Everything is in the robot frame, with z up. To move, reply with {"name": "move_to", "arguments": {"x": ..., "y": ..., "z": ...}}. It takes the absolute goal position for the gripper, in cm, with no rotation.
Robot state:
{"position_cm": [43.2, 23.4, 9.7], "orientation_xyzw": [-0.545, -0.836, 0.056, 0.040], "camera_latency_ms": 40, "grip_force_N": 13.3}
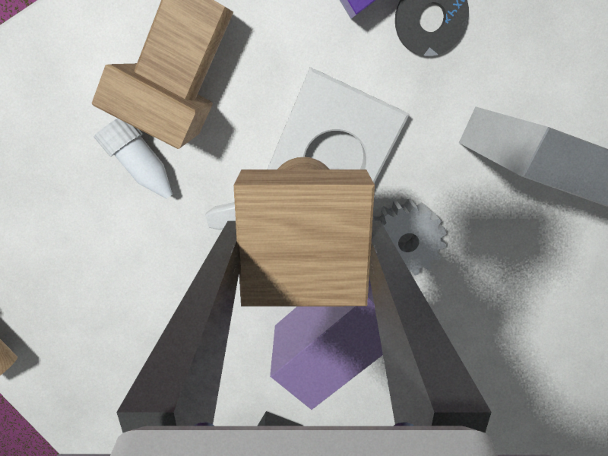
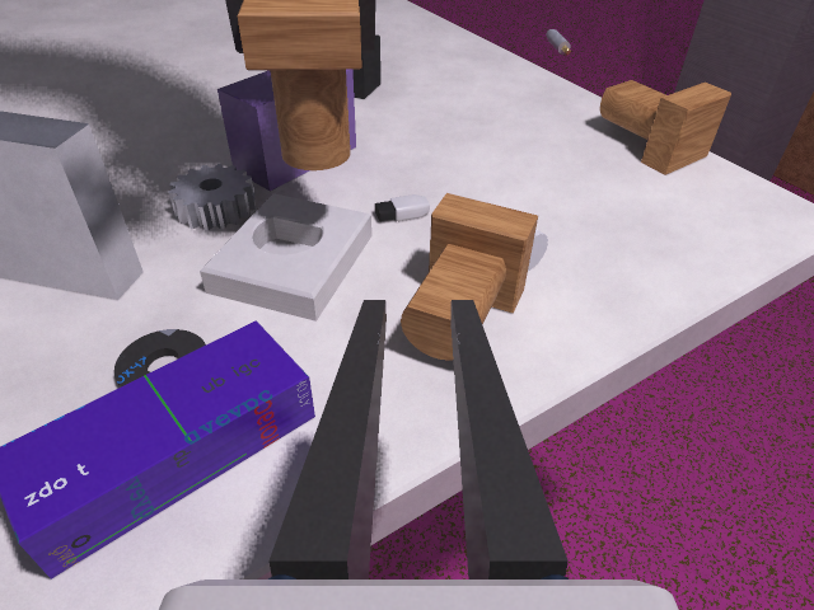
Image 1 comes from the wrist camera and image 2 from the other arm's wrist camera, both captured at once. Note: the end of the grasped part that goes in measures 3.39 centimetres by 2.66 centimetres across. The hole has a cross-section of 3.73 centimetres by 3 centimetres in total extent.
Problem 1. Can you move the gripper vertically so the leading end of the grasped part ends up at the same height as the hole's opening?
{"name": "move_to", "arguments": {"x": 43.2, "y": 23.4, "z": 5.3}}
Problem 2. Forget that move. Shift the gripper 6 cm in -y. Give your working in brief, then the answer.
Now at [43.2, 23.4, 9.7]
Move by [0.0, -6.0, 0.0]
x: 43.2 + 0.0 = 43.2
y: 23.4 - 6.0 = 17.4
z: 9.7 + 0.0 = 9.7
Answer: {"name": "move_to", "arguments": {"x": 43.2, "y": 17.4, "z": 9.7}}
